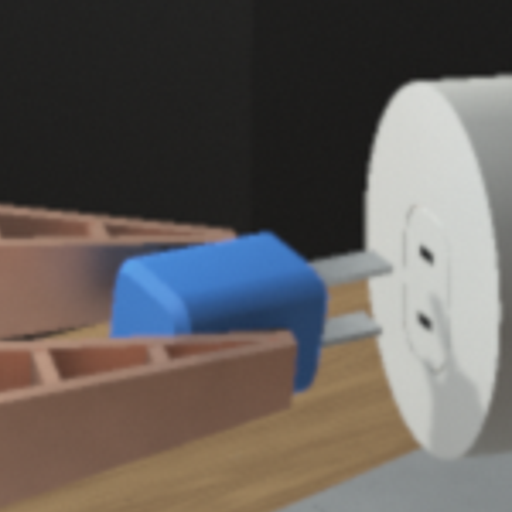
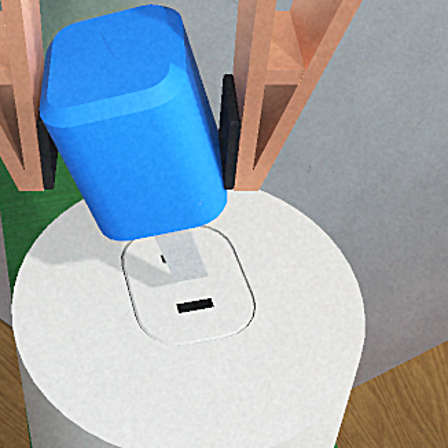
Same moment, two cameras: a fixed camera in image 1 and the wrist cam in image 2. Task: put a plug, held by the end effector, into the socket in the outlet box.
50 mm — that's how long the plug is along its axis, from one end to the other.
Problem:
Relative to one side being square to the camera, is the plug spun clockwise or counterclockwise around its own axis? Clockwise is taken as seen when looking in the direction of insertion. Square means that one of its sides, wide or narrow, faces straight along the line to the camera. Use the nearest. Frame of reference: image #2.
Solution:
Clockwise
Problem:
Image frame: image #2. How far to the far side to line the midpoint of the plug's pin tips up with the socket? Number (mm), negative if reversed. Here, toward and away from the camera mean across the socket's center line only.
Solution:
0
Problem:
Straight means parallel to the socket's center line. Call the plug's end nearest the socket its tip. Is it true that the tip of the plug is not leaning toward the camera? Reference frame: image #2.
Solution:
Yes
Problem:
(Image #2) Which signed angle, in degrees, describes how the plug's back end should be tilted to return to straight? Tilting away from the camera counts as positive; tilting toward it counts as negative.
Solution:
+5°
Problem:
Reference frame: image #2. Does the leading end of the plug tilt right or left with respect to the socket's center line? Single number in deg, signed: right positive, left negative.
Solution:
16
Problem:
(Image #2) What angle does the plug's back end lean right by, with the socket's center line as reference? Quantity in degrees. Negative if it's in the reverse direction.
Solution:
-16
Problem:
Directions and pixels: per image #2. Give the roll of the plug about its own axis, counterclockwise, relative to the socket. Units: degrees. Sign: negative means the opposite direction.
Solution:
-13
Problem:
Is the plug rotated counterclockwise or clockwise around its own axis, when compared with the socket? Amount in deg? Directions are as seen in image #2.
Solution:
Clockwise, 13°
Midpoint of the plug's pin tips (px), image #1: (379, 292)
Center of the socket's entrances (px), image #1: (426, 288)
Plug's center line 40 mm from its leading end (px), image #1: (190, 332)
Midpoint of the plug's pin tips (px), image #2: (190, 250)
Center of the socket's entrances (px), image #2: (186, 280)
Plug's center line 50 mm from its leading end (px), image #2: (108, 53)
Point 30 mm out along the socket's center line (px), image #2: (192, 169)
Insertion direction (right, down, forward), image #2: [0.00, 0.77, 0.64]
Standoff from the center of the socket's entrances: 9 mm
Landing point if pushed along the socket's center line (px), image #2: (188, 280)
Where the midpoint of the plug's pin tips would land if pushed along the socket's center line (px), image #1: (425, 287)
